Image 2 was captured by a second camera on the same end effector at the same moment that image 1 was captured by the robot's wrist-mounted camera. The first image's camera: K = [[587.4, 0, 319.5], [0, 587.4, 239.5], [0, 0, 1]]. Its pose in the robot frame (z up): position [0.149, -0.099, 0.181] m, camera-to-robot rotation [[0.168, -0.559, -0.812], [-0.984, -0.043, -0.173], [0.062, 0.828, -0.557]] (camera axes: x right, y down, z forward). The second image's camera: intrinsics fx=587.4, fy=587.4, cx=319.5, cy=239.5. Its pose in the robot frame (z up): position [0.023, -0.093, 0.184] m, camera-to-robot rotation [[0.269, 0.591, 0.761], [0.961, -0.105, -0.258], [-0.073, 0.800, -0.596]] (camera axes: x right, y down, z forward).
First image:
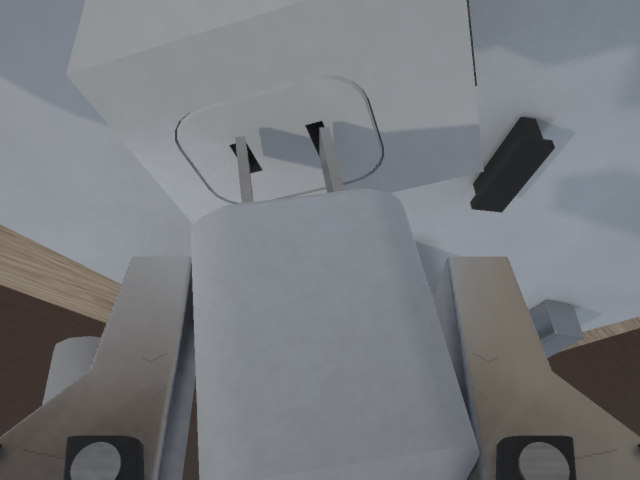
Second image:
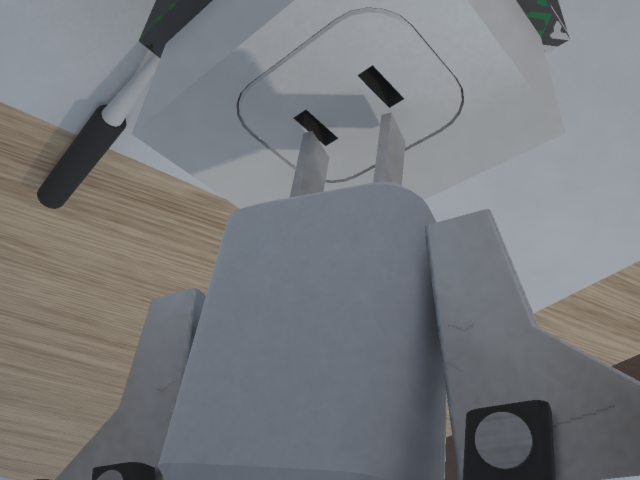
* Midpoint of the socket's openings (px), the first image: (282, 148)
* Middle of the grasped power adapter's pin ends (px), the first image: (283, 145)
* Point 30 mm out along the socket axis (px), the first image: (288, 315)
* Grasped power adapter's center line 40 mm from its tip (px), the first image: (324, 391)
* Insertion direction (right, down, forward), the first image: [-0.06, -0.83, 0.56]
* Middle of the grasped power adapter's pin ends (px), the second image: (354, 135)
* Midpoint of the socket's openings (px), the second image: (347, 108)
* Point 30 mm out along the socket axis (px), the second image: (336, 276)
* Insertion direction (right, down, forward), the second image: [0.07, -0.80, 0.60]
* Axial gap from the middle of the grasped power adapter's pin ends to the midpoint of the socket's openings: 2 mm
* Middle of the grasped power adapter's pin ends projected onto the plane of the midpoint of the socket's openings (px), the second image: (354, 124)
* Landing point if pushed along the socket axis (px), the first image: (282, 133)
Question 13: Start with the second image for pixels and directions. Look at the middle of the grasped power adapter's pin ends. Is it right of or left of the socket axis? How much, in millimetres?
Right, 1 mm
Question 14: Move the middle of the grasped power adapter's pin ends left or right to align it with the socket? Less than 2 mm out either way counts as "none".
none
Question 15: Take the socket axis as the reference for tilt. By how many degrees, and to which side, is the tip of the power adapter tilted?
4° to the right
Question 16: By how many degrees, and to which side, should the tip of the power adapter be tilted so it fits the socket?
4° to the left
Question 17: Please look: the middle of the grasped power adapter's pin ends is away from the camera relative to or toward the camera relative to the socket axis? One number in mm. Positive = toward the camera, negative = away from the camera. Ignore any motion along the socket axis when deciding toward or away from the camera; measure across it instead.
-3
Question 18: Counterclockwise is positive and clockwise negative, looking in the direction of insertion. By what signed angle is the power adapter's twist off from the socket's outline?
-17°
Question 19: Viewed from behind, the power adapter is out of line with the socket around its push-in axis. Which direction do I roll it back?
Counterclockwise
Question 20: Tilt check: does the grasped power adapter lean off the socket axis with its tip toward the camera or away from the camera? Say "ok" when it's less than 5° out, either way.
ok
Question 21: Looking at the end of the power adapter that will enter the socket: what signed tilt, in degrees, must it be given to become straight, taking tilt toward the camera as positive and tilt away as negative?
-4°
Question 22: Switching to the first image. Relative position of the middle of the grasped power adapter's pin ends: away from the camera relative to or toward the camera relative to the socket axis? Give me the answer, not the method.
Toward
